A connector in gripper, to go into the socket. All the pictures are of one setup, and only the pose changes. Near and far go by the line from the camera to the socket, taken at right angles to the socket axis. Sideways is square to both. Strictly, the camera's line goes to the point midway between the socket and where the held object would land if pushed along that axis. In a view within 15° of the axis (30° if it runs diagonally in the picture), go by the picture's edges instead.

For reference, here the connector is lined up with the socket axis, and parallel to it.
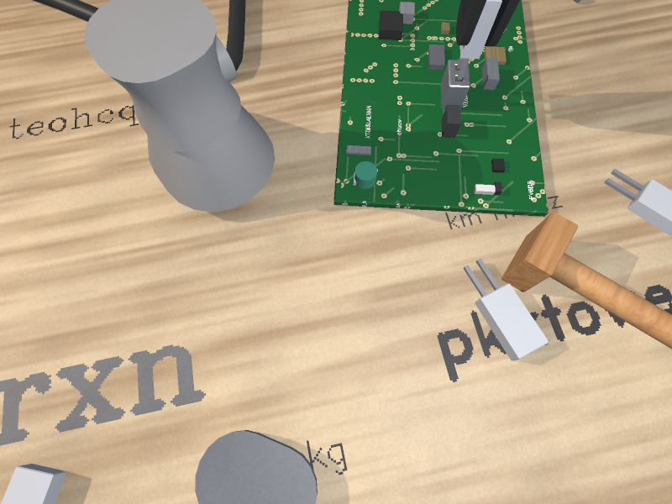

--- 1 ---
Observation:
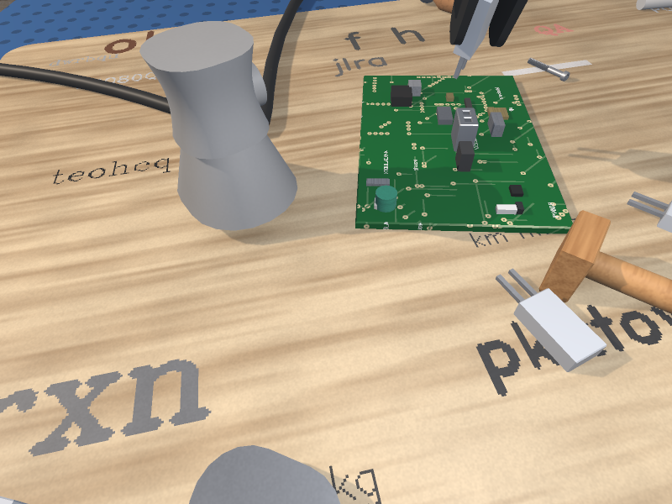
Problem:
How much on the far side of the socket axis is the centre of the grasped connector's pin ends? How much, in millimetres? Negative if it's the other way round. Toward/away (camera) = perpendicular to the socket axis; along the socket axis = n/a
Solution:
-3
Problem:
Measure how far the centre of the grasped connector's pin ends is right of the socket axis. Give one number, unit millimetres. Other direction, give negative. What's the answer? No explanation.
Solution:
-6
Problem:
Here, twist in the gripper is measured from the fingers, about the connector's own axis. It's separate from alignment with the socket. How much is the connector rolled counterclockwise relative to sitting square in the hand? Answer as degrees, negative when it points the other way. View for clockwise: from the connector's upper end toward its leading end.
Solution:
-29

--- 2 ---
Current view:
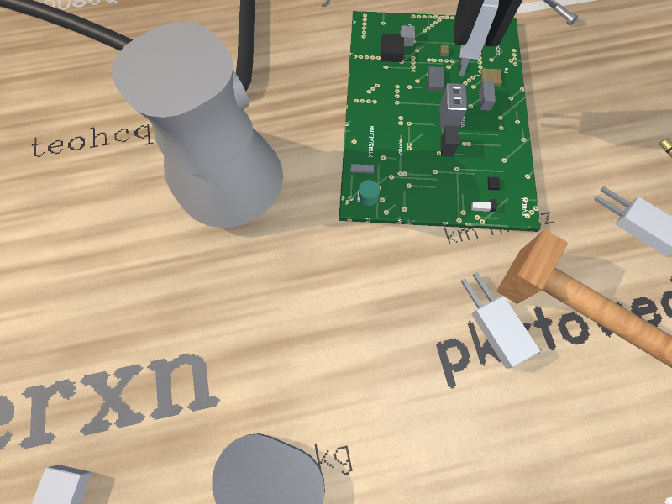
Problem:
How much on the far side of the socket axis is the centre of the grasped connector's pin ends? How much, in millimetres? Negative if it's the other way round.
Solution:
2
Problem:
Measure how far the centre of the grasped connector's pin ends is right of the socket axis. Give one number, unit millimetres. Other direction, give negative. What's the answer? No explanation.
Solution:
-2
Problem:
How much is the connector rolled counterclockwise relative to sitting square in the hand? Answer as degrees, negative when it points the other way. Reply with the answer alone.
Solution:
-7

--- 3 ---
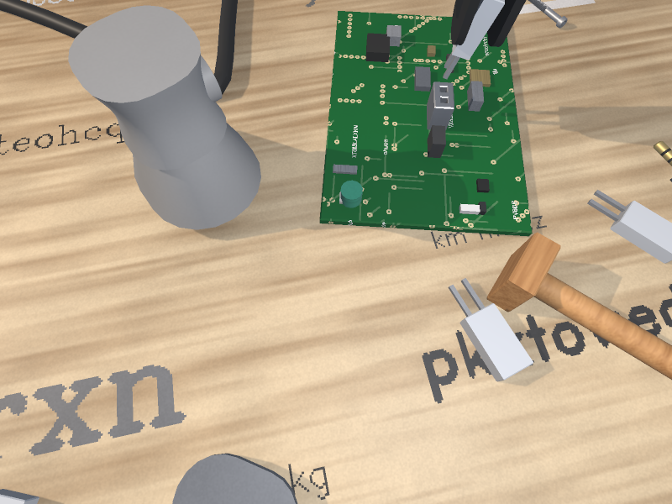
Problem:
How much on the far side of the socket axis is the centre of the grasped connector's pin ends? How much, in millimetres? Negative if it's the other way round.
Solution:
5
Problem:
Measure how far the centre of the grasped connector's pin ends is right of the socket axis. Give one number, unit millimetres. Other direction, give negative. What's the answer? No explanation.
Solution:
-2
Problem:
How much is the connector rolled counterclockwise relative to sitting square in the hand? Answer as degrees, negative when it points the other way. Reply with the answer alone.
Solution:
-7

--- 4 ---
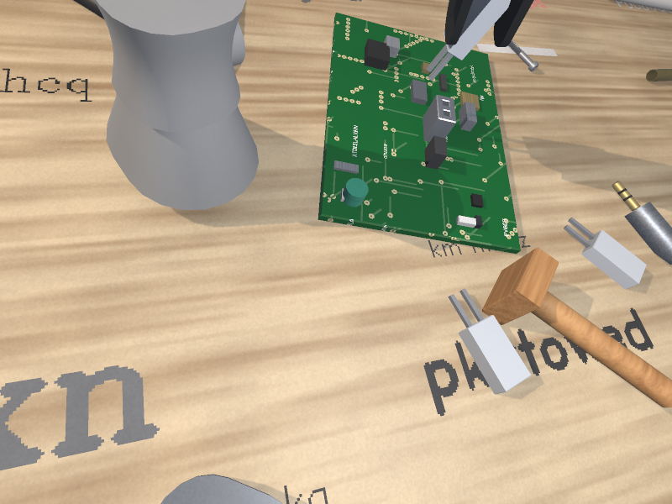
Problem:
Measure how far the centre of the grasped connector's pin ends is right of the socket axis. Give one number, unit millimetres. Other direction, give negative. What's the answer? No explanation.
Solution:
-12
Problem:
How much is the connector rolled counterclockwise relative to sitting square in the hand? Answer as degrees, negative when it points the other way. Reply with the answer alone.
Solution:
4

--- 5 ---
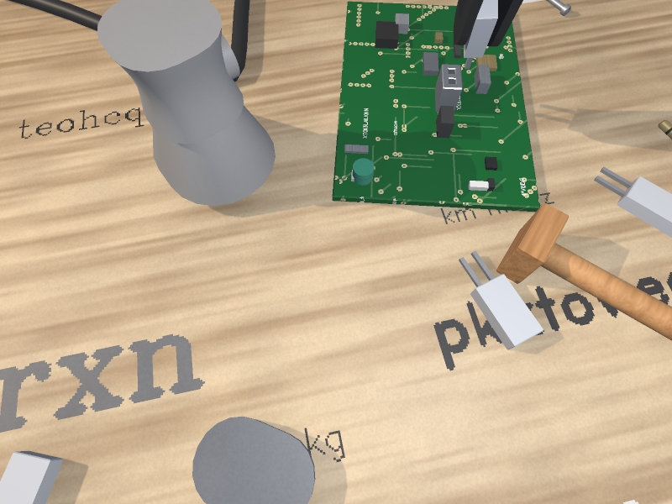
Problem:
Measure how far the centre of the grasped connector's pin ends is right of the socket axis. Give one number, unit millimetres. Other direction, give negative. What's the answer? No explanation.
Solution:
3
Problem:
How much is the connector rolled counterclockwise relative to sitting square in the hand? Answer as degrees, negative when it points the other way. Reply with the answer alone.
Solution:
1

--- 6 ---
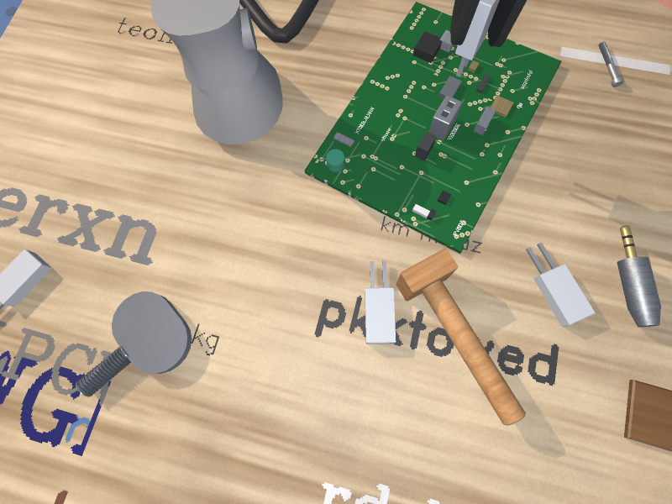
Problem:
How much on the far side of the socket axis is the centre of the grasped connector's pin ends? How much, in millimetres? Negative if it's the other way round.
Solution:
0
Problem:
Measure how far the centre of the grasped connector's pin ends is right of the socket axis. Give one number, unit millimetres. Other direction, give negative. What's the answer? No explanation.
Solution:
0
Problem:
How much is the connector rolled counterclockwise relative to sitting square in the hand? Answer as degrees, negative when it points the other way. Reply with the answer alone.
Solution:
-27

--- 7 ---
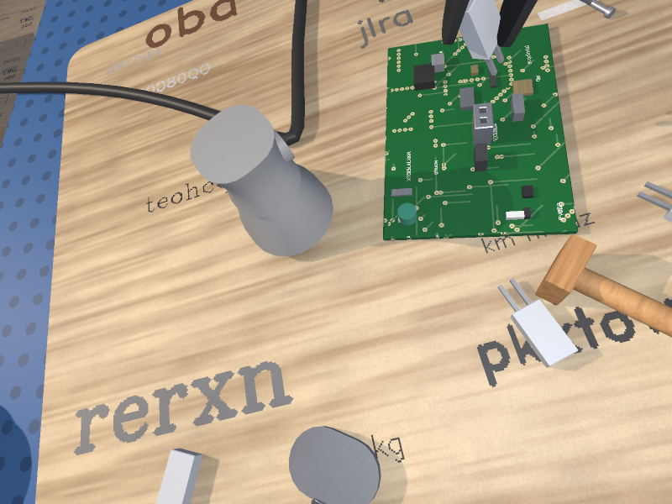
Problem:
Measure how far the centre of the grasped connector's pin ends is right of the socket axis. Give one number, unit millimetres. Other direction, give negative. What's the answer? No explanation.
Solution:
3
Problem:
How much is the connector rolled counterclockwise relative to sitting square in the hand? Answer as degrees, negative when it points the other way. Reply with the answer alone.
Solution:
-31
